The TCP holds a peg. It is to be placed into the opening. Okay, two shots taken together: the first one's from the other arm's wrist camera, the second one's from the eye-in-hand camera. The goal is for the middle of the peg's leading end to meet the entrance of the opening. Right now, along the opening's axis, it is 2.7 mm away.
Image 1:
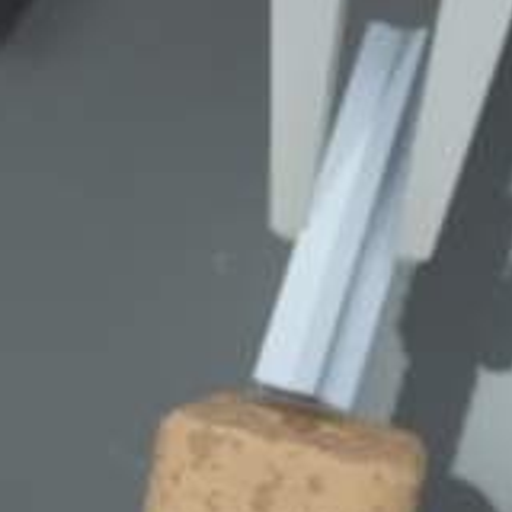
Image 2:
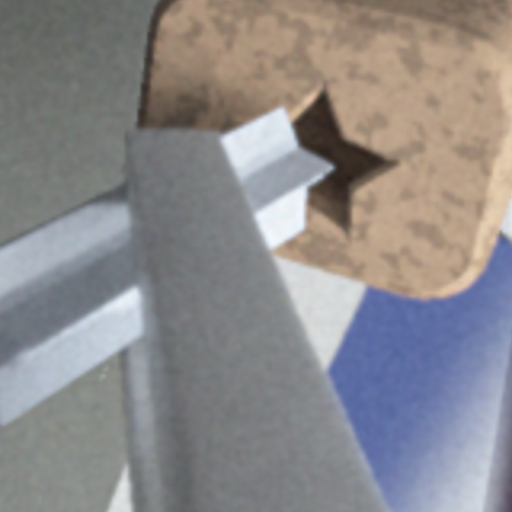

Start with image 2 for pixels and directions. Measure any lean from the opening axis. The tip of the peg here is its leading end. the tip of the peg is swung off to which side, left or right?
right

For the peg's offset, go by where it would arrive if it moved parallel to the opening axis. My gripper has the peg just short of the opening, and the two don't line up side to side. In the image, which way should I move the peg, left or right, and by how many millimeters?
Right, 2.5 mm

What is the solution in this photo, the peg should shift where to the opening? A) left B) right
B

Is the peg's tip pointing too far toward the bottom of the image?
Yes

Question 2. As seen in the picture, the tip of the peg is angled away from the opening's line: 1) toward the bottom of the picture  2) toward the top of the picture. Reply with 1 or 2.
1

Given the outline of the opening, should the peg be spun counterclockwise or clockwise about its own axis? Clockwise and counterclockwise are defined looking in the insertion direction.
Clockwise

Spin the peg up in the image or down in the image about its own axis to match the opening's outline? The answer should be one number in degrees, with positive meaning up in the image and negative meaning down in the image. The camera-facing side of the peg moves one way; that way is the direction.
-4
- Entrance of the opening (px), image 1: (288, 419)
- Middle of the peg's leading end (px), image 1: (296, 396)
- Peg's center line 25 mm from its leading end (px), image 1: (355, 210)
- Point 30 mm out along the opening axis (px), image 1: (341, 178)
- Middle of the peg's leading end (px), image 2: (277, 167)
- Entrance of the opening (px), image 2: (308, 164)
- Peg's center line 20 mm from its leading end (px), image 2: (174, 225)
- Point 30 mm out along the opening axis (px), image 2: (212, 300)
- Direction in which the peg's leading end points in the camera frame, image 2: [0.62, -0.19, 0.76]
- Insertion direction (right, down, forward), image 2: [0.45, -0.31, 0.84]
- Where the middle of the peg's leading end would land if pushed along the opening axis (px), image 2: (285, 156)
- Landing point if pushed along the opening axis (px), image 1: (292, 417)

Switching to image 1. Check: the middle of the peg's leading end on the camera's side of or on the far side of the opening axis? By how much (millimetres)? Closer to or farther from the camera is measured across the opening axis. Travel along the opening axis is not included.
2.5 mm to the far side

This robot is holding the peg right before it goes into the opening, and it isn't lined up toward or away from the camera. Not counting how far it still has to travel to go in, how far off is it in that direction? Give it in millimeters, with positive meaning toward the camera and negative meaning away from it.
-2.5 mm
